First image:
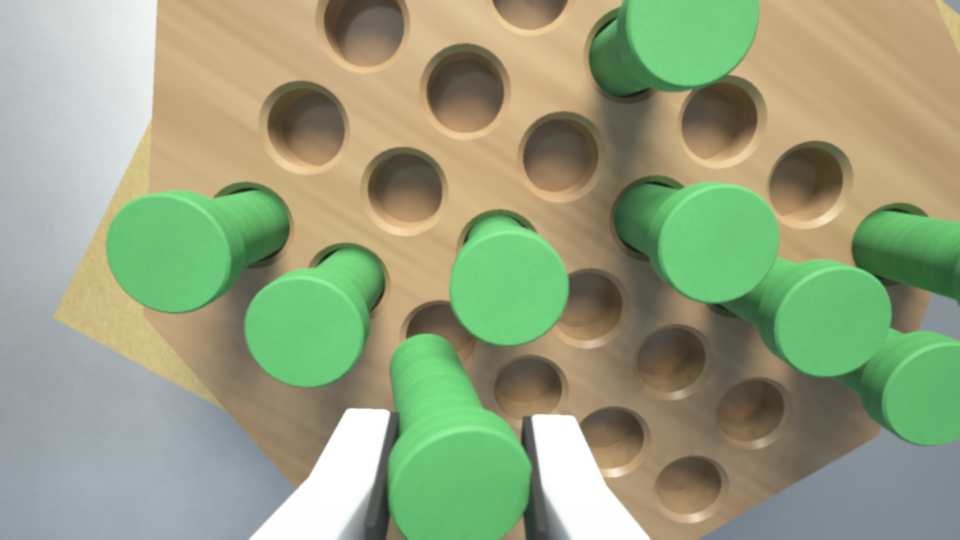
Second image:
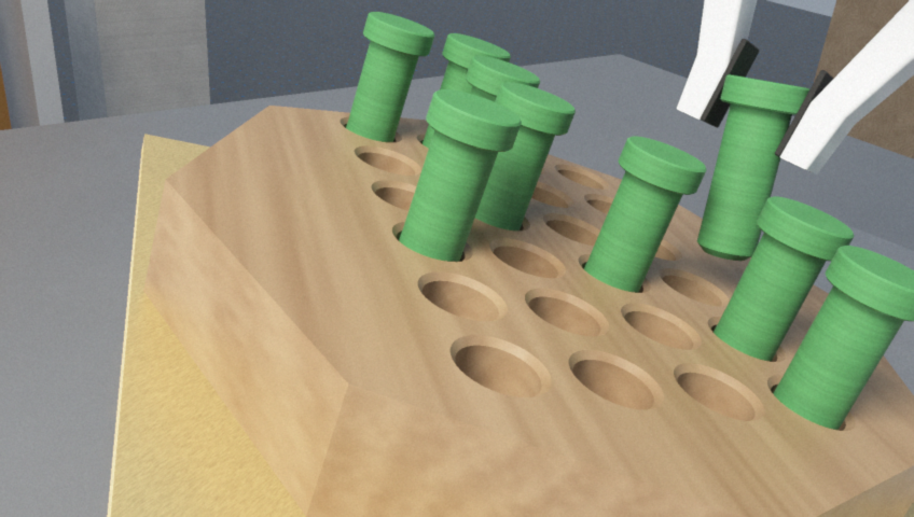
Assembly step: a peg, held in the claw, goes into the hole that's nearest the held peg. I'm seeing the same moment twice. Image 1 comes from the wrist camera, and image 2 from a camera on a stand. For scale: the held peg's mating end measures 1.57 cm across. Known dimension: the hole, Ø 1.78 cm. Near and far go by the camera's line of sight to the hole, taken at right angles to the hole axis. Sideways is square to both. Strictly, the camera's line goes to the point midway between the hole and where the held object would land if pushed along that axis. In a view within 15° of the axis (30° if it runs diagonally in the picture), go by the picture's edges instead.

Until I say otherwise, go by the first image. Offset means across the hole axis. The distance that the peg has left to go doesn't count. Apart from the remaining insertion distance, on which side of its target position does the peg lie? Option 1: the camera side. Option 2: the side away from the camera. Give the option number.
2
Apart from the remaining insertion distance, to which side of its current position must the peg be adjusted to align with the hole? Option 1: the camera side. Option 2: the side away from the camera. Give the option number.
1
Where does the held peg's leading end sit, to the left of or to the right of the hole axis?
Left
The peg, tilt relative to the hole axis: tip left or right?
Left
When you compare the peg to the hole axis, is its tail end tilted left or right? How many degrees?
12° right
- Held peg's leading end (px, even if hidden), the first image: (423, 363)
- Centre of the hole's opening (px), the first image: (440, 339)
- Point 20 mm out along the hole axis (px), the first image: (435, 373)
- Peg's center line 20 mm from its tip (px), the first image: (436, 405)
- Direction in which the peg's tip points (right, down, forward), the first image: [-0.22, -0.24, 0.95]
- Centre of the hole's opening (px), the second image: (694, 286)
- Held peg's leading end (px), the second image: (724, 254)
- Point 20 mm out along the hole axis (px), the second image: (724, 223)
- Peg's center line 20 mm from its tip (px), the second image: (742, 183)
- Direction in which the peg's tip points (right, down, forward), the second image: [-0.16, 0.95, 0.26]
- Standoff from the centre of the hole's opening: 12.1 mm
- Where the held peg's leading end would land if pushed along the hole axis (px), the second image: (705, 291)
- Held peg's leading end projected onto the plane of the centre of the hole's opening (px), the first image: (427, 344)
